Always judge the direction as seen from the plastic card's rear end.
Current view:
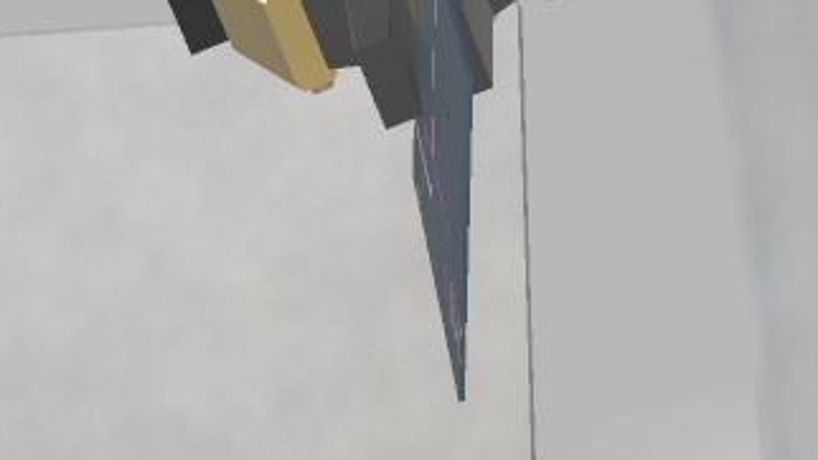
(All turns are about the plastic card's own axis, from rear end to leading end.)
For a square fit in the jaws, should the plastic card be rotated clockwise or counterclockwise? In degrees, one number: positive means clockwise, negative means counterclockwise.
22
